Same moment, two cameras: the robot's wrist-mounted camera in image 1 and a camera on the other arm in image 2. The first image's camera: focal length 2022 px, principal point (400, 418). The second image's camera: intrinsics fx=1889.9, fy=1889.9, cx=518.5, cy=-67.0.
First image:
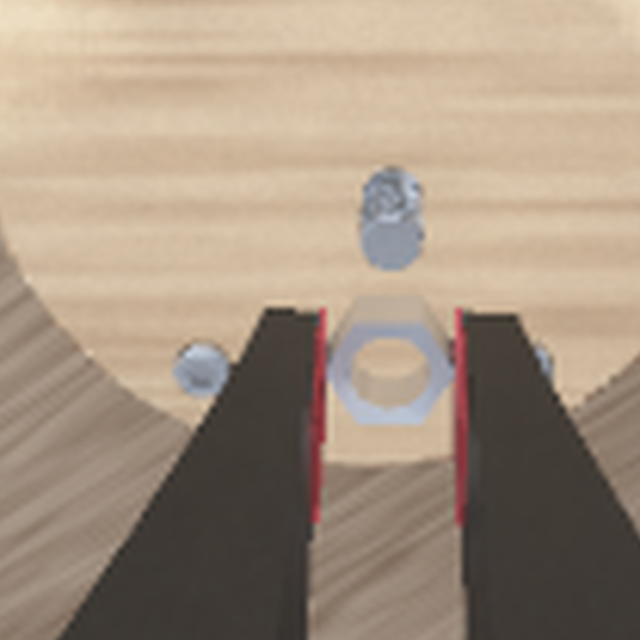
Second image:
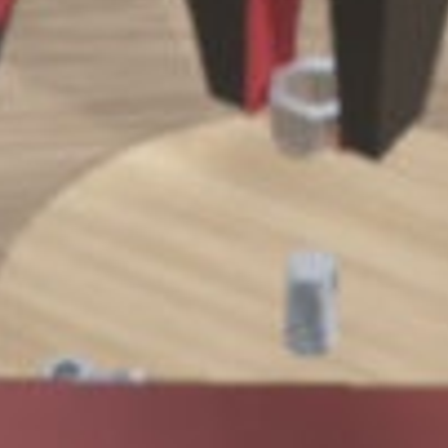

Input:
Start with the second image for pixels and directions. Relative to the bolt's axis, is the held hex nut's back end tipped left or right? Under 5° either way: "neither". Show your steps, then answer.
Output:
Leading end at (316, 124)
10 mm back along its center line: (318, 48)
If it were straight, that would be at (318, 48)
The difference has a component of 0.0 px right
At about 9.64 px/mm, that's 0.0 / 9.64 = 0.0 mm
Its back end leans asin(0.0 / 10) = 0° that way
=> neither
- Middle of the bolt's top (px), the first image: (391, 244)
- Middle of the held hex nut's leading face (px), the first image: (389, 344)
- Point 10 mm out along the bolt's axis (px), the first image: (390, 292)
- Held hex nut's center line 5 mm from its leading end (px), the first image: (389, 372)
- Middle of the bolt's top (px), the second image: (311, 264)
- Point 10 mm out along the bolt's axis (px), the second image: (313, 195)
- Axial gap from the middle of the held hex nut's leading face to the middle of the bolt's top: 19.7 mm
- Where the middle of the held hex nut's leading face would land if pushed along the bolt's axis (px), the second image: (311, 264)
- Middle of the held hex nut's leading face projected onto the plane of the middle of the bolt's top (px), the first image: (391, 244)
